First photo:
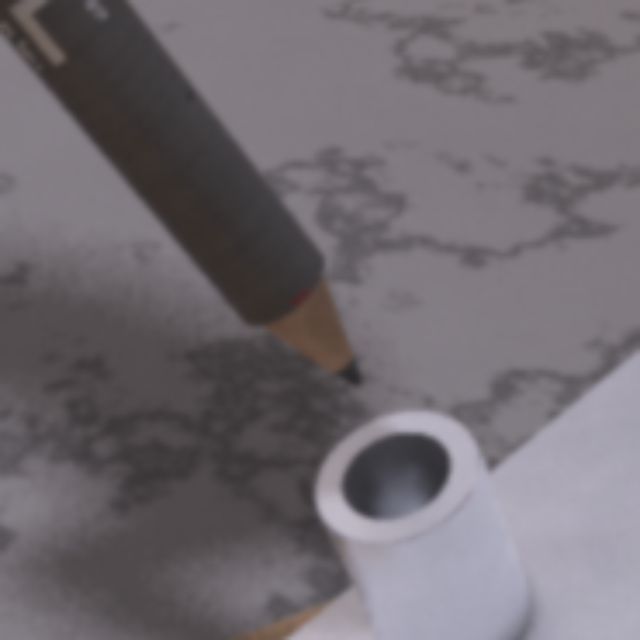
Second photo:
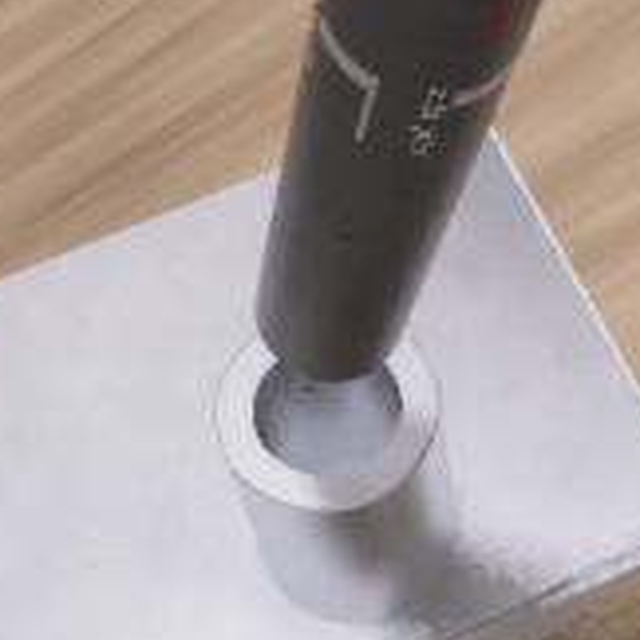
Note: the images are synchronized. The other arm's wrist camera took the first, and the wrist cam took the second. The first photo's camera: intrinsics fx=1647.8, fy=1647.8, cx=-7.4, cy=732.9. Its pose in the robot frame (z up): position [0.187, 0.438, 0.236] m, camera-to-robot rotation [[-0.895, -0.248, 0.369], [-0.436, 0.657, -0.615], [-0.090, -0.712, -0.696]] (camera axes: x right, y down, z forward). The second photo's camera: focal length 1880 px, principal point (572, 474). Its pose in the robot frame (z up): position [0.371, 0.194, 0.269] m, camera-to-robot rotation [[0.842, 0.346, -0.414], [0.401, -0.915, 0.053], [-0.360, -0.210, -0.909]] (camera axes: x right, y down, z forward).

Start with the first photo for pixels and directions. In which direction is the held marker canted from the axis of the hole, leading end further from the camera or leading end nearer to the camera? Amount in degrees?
8° nearer

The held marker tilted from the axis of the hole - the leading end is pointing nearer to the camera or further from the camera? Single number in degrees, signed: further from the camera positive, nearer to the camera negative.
-8

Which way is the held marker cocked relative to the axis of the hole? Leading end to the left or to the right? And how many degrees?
13° right

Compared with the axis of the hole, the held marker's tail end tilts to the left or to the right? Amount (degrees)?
13° left

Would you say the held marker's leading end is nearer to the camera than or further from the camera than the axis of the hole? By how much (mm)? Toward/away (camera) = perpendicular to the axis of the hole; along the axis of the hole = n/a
6.0 mm further

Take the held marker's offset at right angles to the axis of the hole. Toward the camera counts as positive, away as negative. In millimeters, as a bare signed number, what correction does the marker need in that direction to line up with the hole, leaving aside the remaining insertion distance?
6.0
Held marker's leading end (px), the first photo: (358, 383)
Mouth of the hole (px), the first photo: (395, 475)
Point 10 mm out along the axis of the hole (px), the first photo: (380, 439)
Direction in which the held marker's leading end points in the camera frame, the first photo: [0.64, 0.51, 0.58]
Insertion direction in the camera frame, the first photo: [0.44, 0.50, 0.75]
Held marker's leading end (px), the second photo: (307, 385)
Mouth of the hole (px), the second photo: (327, 407)
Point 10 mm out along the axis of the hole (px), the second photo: (317, 371)
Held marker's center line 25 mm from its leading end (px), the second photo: (331, 308)
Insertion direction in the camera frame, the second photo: [0.00, 0.41, 0.91]
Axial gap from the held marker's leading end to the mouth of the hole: 18.4 mm
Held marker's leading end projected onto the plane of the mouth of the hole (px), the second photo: (325, 449)
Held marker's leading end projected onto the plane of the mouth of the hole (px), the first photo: (387, 451)

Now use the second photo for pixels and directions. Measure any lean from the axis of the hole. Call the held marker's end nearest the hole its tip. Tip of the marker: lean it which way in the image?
Right

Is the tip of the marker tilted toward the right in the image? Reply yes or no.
no
